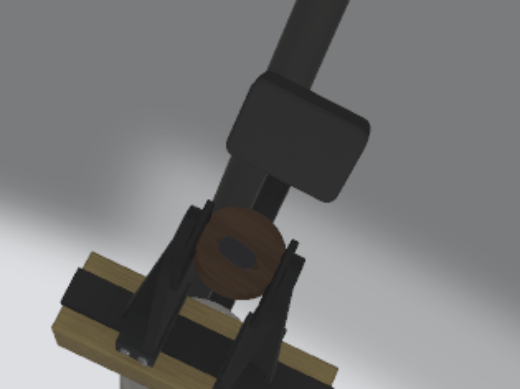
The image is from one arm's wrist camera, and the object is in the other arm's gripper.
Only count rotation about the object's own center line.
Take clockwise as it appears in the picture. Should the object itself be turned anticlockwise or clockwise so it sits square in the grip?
anticlockwise

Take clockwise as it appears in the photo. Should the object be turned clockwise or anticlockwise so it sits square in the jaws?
anticlockwise
